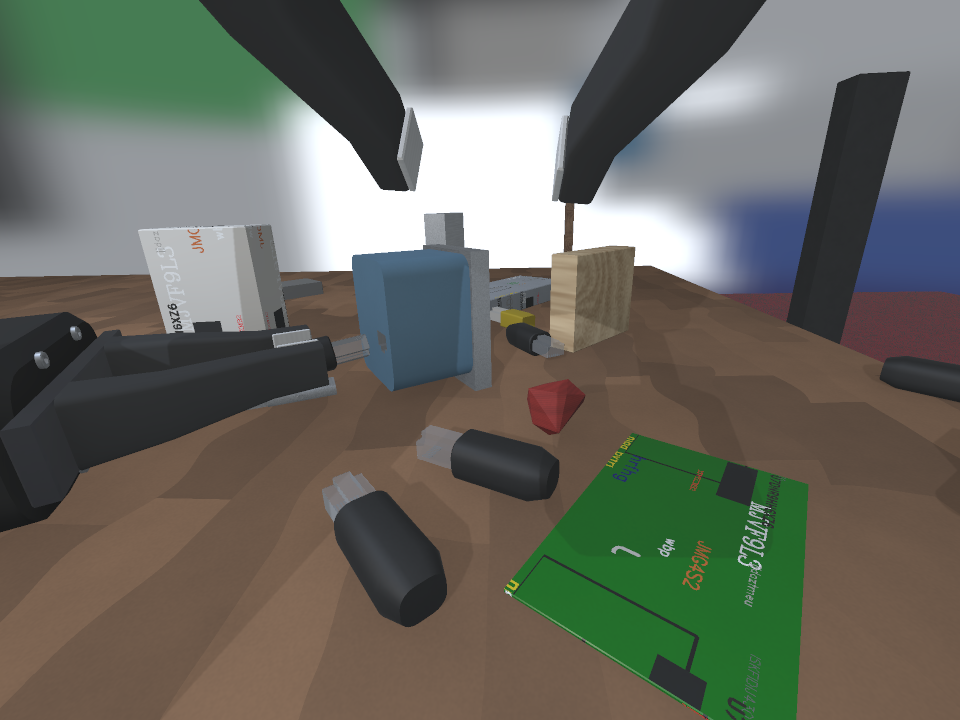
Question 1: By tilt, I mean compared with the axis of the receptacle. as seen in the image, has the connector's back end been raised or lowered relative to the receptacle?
it's been lowered.
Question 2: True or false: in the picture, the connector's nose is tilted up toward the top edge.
True
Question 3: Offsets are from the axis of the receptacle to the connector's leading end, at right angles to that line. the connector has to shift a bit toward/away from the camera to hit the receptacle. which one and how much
toward, 6.4 mm
